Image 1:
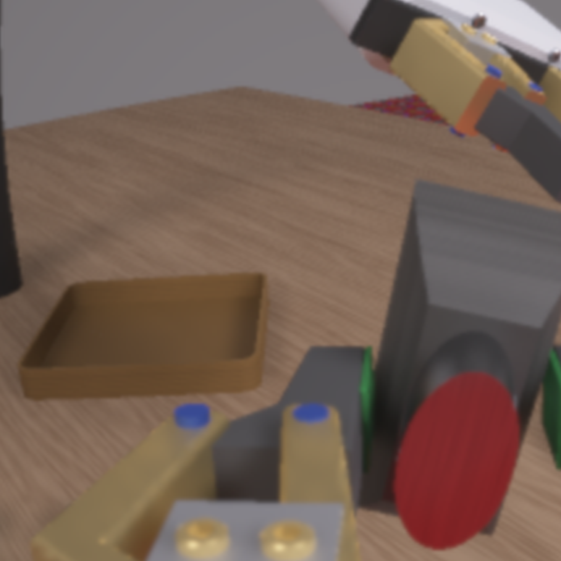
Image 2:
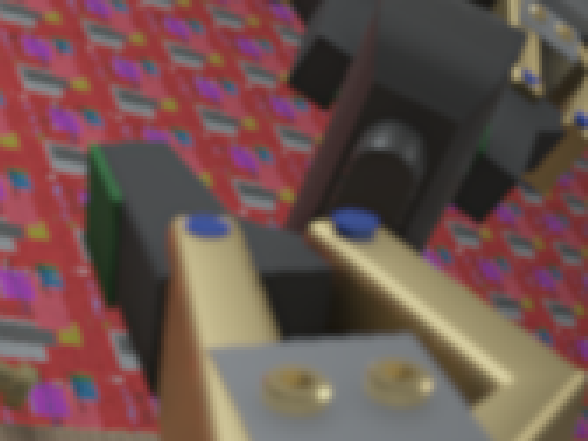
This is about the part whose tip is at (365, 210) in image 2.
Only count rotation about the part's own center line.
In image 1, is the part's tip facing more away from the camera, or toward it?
Away

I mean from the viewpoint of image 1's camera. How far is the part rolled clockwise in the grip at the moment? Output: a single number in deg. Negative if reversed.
12.5

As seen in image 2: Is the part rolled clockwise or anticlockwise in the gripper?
Anticlockwise
